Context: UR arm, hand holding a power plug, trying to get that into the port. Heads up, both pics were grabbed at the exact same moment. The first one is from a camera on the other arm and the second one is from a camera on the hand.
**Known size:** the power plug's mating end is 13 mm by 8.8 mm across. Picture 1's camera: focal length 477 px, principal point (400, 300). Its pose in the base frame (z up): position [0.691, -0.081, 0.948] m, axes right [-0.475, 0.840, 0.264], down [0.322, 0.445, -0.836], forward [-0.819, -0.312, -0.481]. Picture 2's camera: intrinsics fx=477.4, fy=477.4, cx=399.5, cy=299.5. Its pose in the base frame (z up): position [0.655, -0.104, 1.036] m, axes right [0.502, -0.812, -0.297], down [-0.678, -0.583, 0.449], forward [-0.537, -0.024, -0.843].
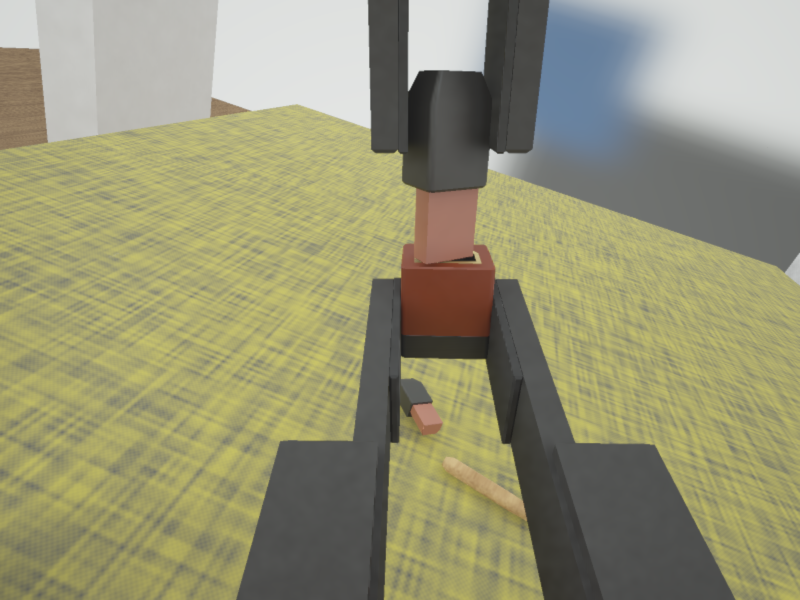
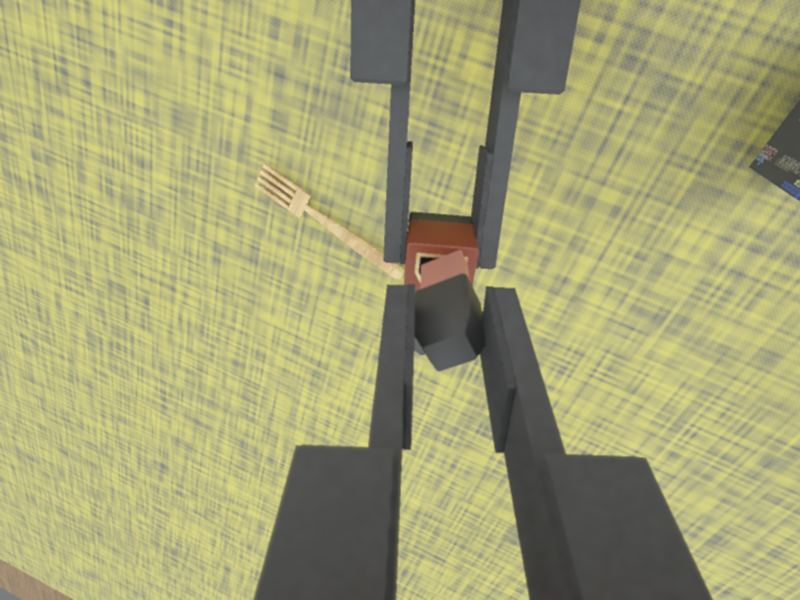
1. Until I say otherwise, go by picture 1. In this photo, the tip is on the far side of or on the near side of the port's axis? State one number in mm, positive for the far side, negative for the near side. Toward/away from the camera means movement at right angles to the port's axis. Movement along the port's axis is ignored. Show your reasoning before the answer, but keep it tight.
Picture 1: tip at (439, 255), port at (446, 254)
Picture 2: tip at (446, 268), port at (440, 271)
Let g be the gap along the axis, d the offset away from picture 1's camera, and s the offset to the right in picture 1
s ≈ -1.7 mm
In picture 1 it looks -0.2 mm out along the axis: 0.94 g + 0.33 d = -0.2
In picture 2 it looks -0.6 mm out along the axis: 0.5 g + 0.84 d - 0.2 s = -0.6
Solving: g = 0.2 mm, d = -1.3 mm
Answer: -1.3
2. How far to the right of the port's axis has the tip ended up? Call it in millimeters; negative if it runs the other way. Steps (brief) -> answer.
Tip at (439, 255), port at (446, 254)
Gap along the axis ≈ 0.3 mm
Pushed straight in, it lands at (439, 256)
Its miss has a component of 7.0 px left
Scale that way ≈ 4.19 px/mm
Offset = 7.0 / 4.19 = 1.7 mm
Answer: -1.7
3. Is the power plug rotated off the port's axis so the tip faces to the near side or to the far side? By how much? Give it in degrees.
1° to the near side
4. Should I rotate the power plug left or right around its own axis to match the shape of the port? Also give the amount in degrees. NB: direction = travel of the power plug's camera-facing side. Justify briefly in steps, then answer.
Across its tip, its midline runs from (416, 259) to (461, 251)
Matched to the port, that would run from (412, 254) to (466, 256)
So it's rolled about 31° right
Answer: 31° left
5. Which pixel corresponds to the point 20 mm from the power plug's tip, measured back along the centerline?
(444, 169)
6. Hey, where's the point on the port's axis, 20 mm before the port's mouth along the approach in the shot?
(450, 169)
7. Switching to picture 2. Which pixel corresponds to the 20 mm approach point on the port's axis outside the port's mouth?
(442, 308)
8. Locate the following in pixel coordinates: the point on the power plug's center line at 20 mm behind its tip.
(448, 306)
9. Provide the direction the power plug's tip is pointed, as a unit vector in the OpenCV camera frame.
[0.06, -0.56, 0.83]
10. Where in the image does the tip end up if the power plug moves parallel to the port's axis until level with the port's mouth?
(446, 268)
